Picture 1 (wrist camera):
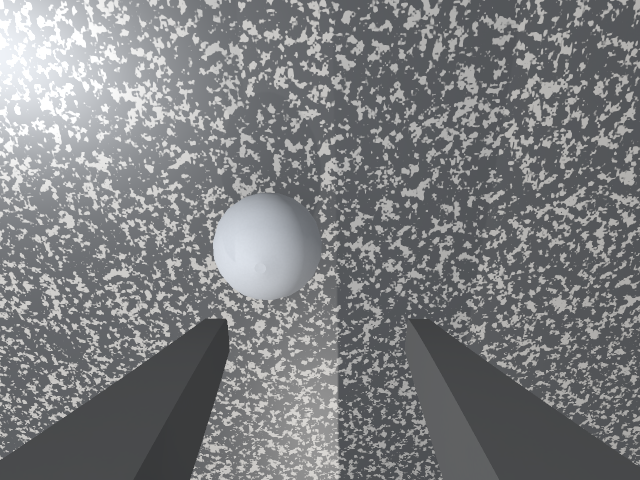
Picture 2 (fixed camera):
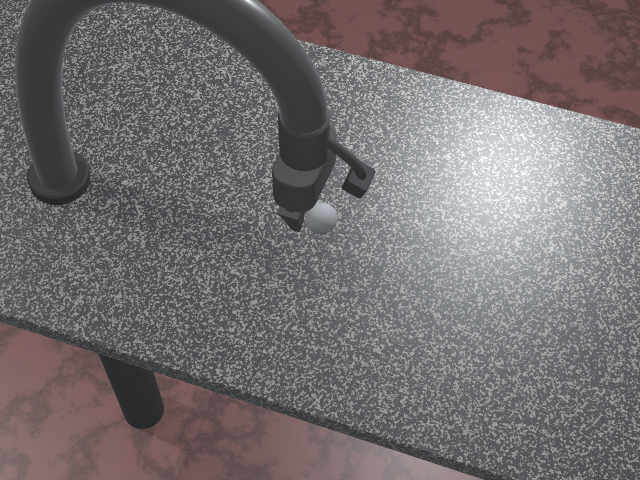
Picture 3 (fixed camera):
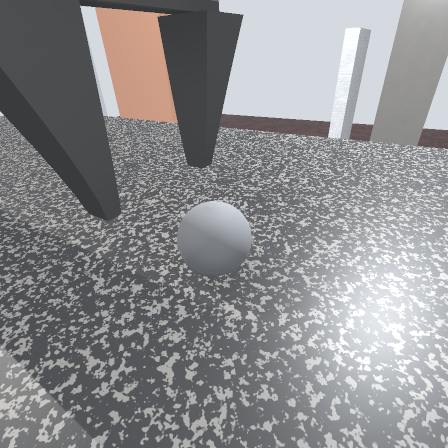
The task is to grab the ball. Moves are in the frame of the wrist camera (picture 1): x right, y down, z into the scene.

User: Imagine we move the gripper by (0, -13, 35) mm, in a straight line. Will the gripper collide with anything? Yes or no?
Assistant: Yes

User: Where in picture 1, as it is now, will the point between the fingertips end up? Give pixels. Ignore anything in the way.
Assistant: (317, 283)

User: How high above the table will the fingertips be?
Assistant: 25 mm

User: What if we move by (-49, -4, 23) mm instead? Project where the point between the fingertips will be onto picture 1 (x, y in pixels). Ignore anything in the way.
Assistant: (197, 307)

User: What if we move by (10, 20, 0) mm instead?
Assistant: (347, 391)

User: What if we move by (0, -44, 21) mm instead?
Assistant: (317, 207)

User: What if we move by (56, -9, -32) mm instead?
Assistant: (544, 333)
